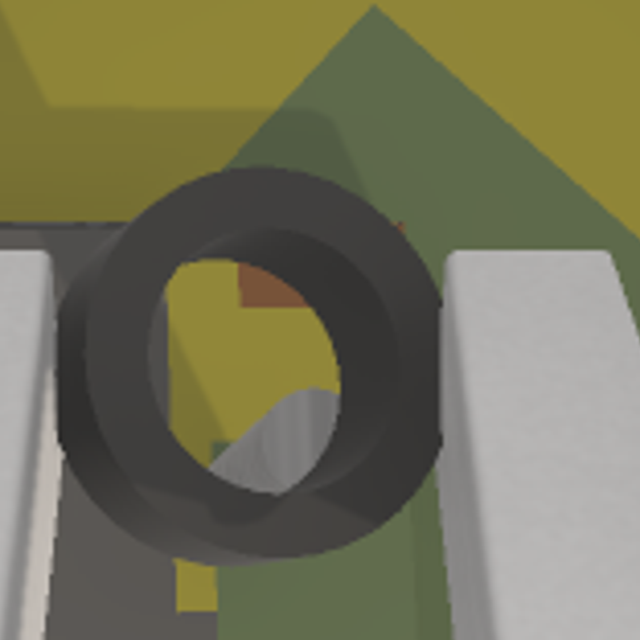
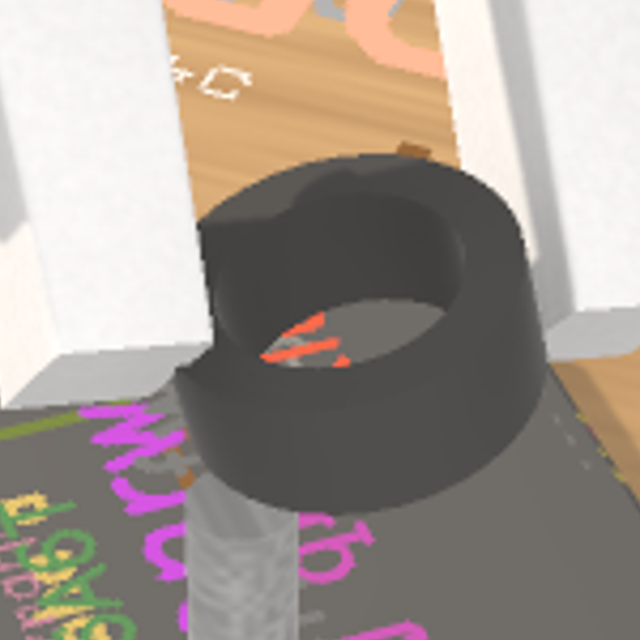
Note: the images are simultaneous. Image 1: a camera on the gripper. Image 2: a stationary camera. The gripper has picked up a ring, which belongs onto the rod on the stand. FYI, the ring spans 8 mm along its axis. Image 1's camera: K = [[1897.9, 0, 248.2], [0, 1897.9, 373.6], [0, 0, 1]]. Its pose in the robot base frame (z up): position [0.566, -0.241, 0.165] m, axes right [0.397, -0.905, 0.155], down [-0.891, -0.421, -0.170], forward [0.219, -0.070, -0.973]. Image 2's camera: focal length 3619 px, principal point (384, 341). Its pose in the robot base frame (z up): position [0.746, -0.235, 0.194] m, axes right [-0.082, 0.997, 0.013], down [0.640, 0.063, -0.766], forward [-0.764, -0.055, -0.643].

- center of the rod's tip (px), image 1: (315, 441)
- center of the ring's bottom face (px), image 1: (224, 382)
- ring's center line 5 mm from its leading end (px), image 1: (254, 369)
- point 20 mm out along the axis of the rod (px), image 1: (388, 388)
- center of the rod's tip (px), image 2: (241, 501)
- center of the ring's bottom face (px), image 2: (366, 385)
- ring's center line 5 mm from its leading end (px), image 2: (350, 322)
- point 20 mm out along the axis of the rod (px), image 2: (236, 234)
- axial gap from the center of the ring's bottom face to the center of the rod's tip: 8.8 mm
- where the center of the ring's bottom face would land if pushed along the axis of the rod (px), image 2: (364, 498)
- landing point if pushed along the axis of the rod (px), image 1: (204, 406)
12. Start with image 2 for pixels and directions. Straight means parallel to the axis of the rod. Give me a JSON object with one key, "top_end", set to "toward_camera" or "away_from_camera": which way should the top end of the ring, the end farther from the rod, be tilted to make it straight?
{"top_end": "away_from_camera"}
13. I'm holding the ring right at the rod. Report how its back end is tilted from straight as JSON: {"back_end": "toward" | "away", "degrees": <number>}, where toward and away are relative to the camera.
{"back_end": "toward", "degrees": 3}
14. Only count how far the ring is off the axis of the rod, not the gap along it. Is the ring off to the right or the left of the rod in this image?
The right
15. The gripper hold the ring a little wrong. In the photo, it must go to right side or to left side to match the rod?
Left side
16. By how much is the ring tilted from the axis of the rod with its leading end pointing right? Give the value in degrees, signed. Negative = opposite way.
+11
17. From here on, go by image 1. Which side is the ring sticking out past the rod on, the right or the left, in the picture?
left
